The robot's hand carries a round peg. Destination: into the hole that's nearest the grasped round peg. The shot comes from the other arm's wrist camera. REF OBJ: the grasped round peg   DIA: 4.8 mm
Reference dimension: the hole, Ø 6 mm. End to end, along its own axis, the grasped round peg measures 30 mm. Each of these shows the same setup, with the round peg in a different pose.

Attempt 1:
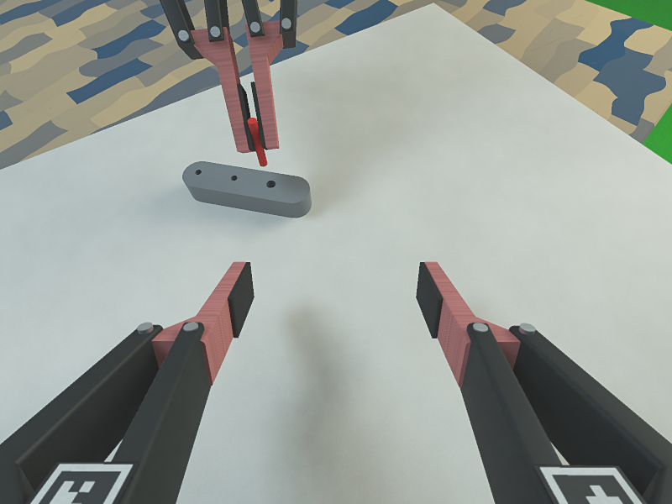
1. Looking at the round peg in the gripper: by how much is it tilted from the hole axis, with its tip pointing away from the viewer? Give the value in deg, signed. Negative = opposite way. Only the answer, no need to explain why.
-2.3
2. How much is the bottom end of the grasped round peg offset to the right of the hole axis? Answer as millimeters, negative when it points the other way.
-1.1
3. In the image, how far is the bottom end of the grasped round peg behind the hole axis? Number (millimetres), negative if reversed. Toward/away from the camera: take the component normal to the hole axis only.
+1.1
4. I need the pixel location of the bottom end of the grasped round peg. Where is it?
[263, 163]
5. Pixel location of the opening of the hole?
[271, 184]
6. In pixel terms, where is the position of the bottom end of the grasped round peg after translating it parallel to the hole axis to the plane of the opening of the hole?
[268, 183]

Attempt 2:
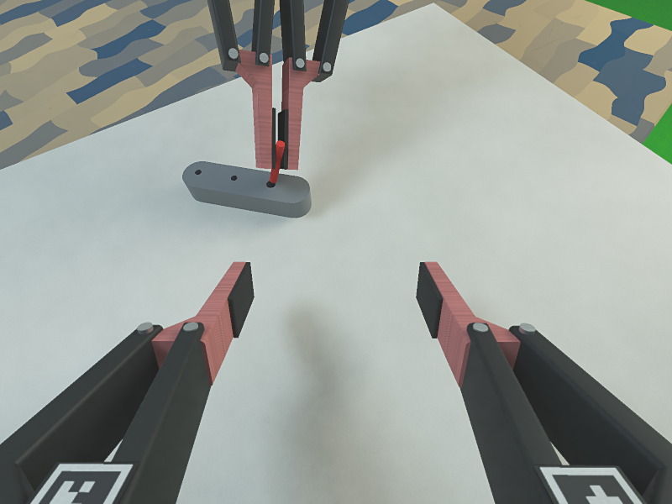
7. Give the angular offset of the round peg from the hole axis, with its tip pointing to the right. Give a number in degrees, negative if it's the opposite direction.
-17.1
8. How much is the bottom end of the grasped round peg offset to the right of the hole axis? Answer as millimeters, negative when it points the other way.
+2.0
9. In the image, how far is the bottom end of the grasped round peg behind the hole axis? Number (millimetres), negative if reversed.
+0.9
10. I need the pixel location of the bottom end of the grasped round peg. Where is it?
[273, 180]
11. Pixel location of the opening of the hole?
[271, 184]
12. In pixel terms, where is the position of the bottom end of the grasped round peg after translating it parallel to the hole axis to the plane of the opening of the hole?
[273, 182]

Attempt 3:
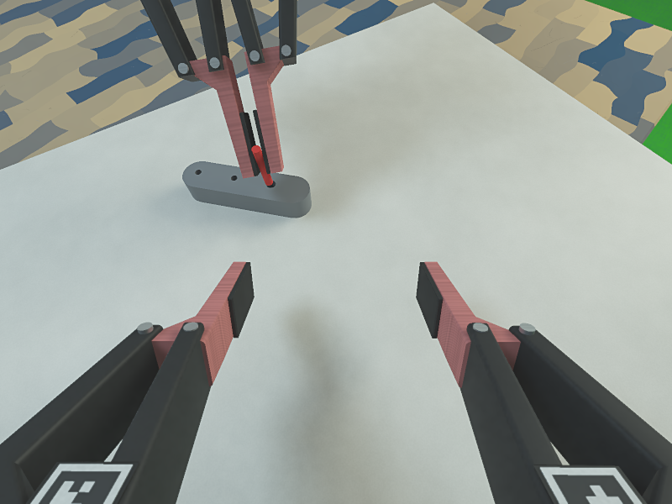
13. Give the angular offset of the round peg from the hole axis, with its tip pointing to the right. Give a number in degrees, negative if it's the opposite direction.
+3.7
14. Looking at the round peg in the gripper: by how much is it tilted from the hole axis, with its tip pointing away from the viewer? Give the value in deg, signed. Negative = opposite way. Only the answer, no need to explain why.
+5.1
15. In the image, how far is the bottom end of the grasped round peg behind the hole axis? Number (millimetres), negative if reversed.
-5.9
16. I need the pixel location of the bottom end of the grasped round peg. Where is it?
[268, 182]
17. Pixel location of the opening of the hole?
[271, 184]
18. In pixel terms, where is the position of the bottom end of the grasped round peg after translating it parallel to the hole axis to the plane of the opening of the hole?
[271, 191]

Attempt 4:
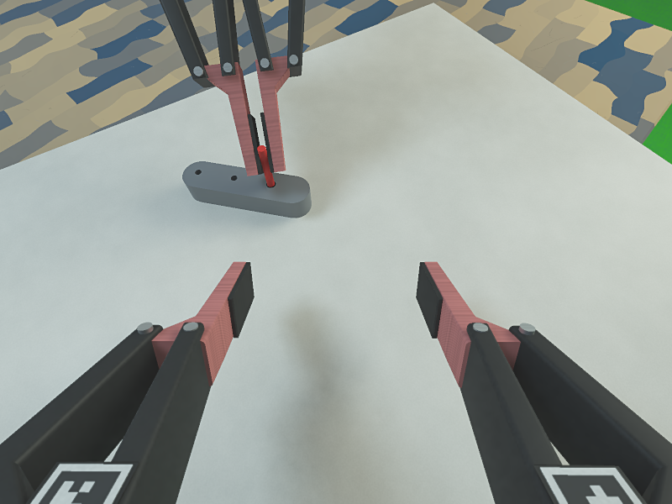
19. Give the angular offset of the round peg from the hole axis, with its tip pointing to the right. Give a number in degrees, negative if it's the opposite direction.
0.0
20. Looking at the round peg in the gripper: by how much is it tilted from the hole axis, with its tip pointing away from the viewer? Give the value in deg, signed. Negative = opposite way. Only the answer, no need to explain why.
0.0
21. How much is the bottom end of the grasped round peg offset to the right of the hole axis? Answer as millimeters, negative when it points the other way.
0.0
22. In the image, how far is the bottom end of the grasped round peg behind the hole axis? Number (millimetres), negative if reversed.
0.0
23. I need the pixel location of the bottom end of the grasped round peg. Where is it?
[270, 184]
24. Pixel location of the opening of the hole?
[271, 184]
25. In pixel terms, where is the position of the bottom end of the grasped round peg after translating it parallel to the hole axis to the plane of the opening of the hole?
[271, 184]
